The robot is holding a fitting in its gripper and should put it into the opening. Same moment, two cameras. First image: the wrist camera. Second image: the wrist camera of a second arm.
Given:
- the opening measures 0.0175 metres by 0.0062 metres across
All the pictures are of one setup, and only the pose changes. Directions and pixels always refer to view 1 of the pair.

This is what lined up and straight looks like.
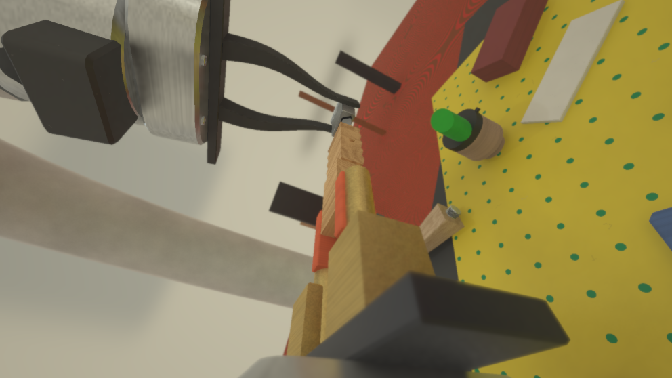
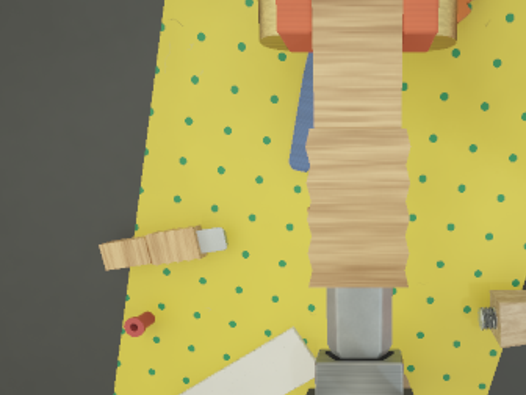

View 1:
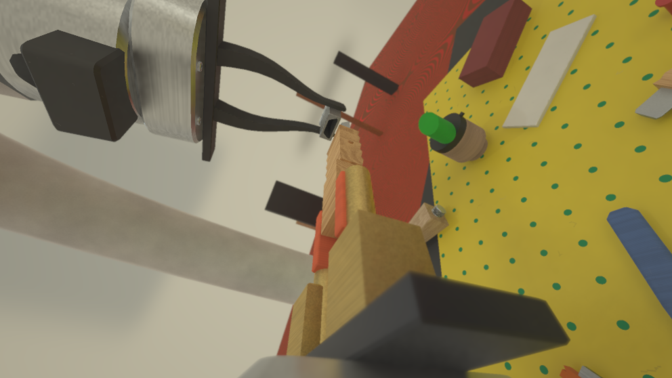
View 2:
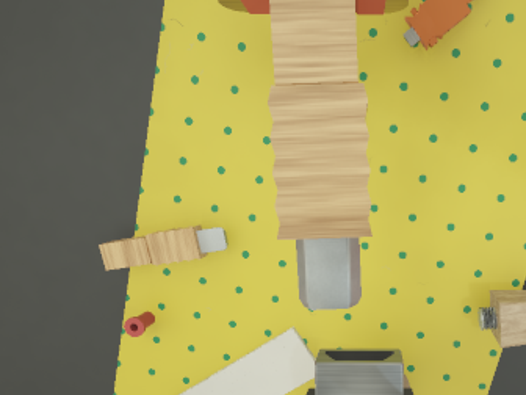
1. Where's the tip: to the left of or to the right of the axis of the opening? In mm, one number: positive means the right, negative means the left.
8.5
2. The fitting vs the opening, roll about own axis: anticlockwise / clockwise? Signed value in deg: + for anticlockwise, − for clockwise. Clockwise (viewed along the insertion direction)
1
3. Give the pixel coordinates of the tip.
(341, 129)
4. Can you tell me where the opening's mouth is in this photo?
(329, 128)

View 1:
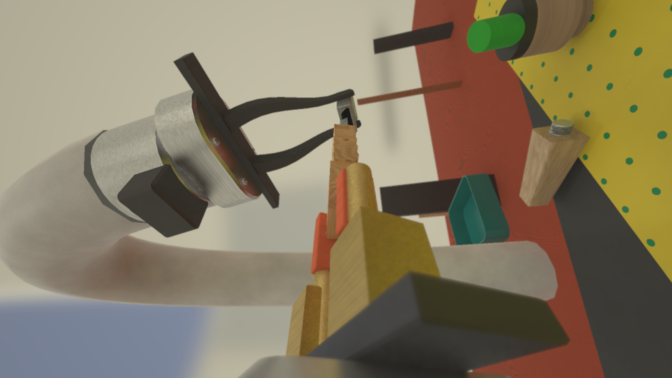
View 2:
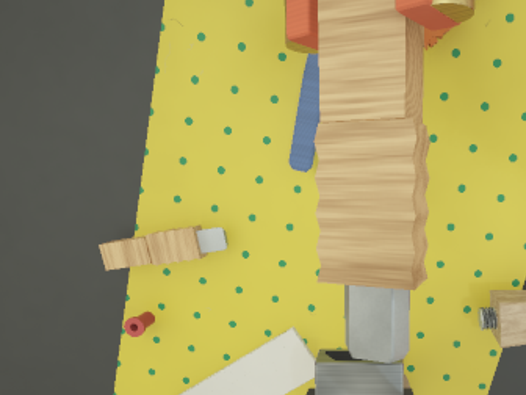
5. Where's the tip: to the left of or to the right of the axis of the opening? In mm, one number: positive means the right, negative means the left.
-3.2
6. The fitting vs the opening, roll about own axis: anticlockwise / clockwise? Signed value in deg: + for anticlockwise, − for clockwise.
-20
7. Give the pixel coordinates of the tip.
(342, 127)
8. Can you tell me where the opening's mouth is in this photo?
(347, 120)

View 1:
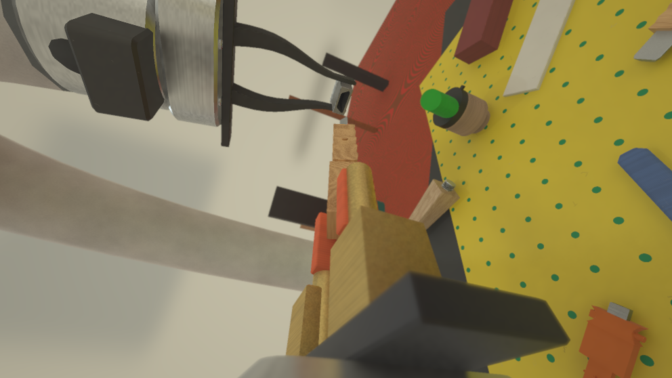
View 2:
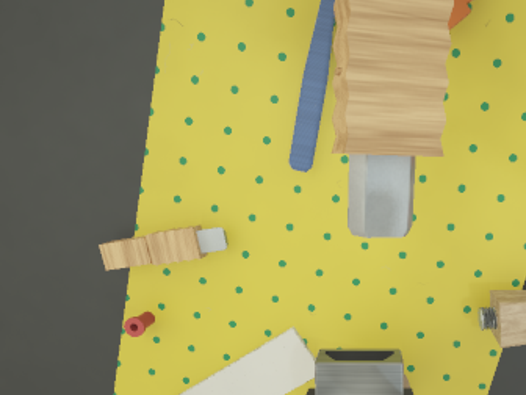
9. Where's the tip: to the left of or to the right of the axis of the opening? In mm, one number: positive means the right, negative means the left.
-2.8
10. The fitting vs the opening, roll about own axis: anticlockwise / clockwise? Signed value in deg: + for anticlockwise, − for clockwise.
17
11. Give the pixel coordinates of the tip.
(343, 126)
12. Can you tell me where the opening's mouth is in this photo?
(342, 101)

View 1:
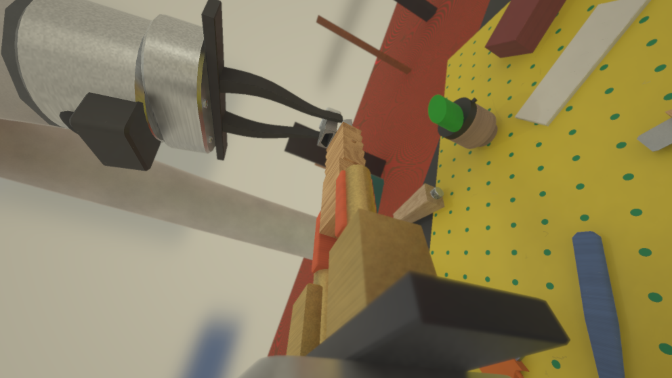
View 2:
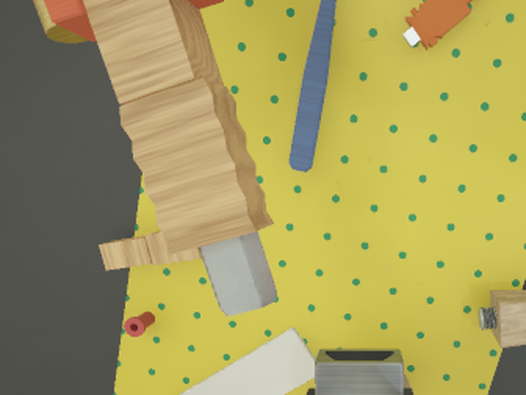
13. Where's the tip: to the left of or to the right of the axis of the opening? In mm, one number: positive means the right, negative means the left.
10.7
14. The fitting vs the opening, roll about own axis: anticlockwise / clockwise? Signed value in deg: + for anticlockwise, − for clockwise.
-7
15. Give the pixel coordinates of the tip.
(343, 126)
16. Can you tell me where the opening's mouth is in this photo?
(326, 139)
